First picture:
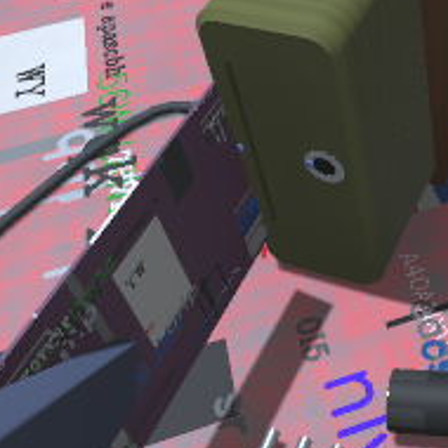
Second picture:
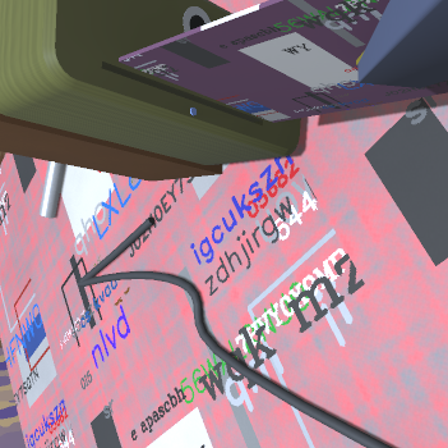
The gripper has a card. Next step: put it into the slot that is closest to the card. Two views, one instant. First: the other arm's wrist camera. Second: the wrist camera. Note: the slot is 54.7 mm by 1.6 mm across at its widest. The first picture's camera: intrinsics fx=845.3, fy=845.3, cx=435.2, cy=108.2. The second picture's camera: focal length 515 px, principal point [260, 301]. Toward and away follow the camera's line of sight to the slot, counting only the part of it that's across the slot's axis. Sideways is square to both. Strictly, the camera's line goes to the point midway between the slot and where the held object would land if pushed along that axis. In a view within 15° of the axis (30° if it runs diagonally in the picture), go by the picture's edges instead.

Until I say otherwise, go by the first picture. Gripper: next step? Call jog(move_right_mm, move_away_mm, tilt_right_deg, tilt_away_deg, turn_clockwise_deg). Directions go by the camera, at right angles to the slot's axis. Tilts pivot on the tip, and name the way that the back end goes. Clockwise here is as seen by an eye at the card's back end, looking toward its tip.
jog(-0.2, -0.2, -1, -1, 0)
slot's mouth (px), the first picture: [253, 150]
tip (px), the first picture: [243, 166]
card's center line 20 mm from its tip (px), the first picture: [198, 233]
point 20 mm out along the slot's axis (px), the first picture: [210, 213]
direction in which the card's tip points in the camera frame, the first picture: [0.34, -0.68, 0.65]
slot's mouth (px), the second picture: [193, 98]
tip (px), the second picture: [207, 95]
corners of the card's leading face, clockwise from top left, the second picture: [123, 60], [270, 118], [270, 121], [123, 64]
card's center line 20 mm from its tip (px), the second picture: [263, 81]
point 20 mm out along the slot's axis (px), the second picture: [245, 84]
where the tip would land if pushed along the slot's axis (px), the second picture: [194, 98]
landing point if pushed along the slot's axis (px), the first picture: [254, 151]
